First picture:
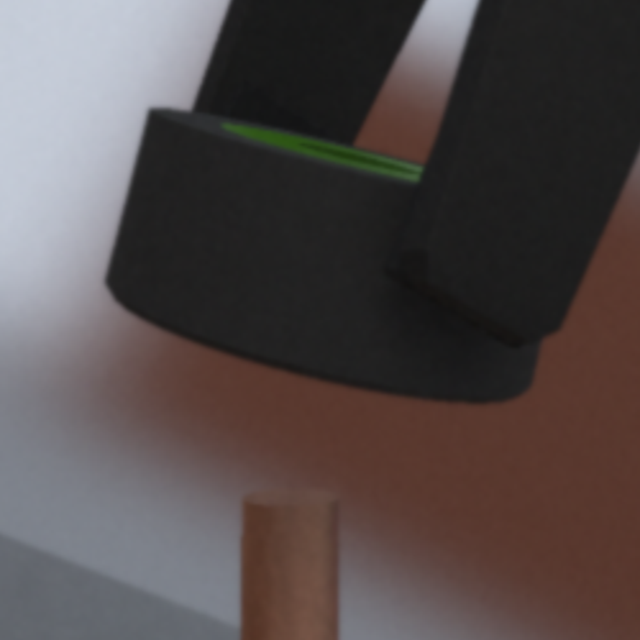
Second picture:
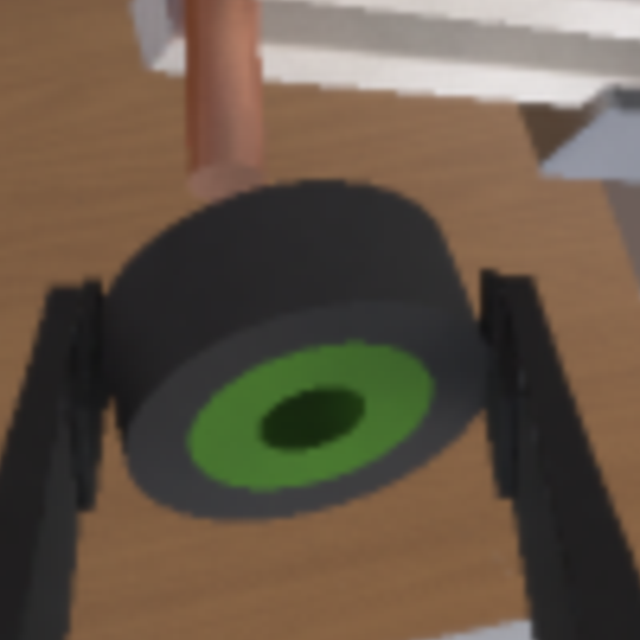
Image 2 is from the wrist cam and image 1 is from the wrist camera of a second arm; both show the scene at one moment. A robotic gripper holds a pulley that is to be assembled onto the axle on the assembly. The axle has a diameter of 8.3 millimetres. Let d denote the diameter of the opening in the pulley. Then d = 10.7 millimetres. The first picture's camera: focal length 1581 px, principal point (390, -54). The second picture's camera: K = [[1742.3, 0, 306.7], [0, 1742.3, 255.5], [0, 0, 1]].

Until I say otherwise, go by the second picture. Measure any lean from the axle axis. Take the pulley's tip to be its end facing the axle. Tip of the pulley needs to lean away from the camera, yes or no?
No
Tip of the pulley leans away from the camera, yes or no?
Yes
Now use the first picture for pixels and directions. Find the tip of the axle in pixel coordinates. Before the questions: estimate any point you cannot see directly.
(290, 497)
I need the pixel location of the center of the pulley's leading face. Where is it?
(316, 337)
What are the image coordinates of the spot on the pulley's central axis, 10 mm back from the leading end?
(345, 219)
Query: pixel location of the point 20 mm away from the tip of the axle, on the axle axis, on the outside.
(292, 255)
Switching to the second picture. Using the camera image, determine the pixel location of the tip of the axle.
(227, 183)
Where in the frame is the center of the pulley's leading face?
(273, 295)
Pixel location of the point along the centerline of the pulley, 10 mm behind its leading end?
(298, 375)
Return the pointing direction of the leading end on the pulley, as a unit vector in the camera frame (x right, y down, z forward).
[-0.25, -0.77, 0.59]
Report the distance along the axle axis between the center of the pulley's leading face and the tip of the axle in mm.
13.4 mm
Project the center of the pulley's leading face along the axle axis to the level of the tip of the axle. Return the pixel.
(267, 181)
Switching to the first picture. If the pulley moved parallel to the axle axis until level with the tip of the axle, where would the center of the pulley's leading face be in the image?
(315, 504)
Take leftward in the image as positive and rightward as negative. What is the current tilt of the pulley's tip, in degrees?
14°
